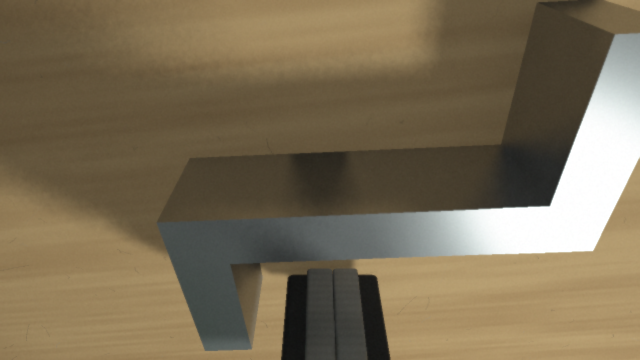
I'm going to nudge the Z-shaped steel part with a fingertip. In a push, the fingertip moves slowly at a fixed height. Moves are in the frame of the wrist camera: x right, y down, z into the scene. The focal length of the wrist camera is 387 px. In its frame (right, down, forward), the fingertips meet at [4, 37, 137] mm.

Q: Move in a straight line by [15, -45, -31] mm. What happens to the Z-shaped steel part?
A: It slides along with almost no turn.
